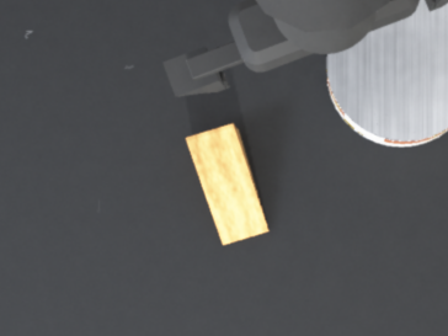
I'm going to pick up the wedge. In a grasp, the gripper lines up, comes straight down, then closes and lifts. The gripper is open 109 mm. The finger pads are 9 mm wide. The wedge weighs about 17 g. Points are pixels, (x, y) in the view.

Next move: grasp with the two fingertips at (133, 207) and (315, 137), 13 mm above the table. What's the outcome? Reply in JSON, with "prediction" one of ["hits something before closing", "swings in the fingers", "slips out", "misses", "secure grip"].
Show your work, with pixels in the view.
Way in: clear.
The fingers overlap it by 10 mm from their tips.
Width at the pads: 27 mm
Once gripped, the pads press on it head-on.
Weight: about 17 g
Center of mass: (224, 172), 0 mm horizontally from the middle of where it's gripped
The pads can hold that.
Answer: {"prediction": "secure grip"}
